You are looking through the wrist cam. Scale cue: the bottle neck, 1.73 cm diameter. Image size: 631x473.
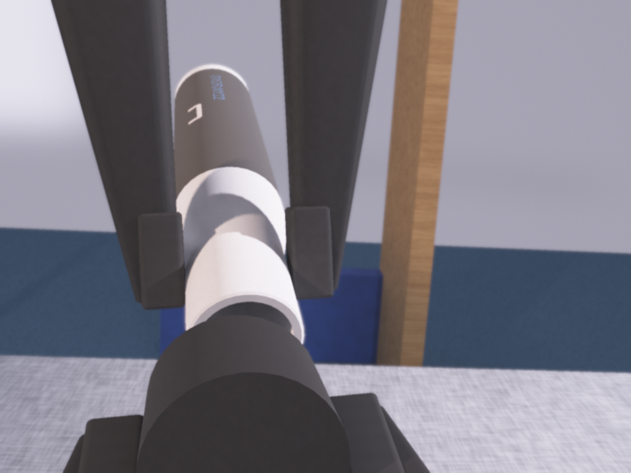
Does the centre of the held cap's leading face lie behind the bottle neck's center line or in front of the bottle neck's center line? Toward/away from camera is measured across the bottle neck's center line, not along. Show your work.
Leading end at (234, 395), bottle neck at (246, 341)
Gap along the axis ≈ 13.8 mm
Pushed straight on, it lands at (227, 329)
Its miss has a component of 14.4 px toward the viewer
Scale that way ≈ 5.46 px/mm
Offset = 14.4 / 5.46 = 2.6 mm
=> in front

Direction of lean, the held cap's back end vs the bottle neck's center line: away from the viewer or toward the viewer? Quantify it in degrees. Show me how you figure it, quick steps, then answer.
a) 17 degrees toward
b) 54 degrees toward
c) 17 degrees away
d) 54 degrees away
Leading end at (234, 395)
10 mm back along its center line: (240, 434)
If it were straight, that would be at (241, 456)
The difference has a component of 18.8 px toward the viewer
At about 6.3 px/mm, that's 18.8 / 6.3 = 3.0 mm
Its back end leans asin(3.0 / 10) = 17° that way, so its leading end points away from the viewer
=> a

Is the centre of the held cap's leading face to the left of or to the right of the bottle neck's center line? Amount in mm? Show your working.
Leading end at (234, 395), bottle neck at (246, 341)
Gap along the axis ≈ 13.8 mm
Pushed straight on, it lands at (227, 329)
Its miss has a component of 16.8 px to the left
Scale that way ≈ 6.93 px/mm
Offset = 16.8 / 6.93 = 2.4 mm
=> 2.4 mm left

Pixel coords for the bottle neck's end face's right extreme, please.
(304, 333)

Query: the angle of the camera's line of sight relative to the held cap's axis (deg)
26

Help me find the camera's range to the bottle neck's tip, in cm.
10.0 cm
